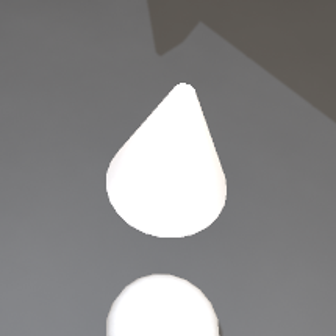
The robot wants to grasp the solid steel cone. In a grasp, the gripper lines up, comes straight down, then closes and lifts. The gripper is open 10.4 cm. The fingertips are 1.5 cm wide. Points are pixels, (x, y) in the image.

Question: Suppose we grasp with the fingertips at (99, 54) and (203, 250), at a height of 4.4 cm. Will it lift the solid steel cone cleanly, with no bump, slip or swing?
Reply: No.
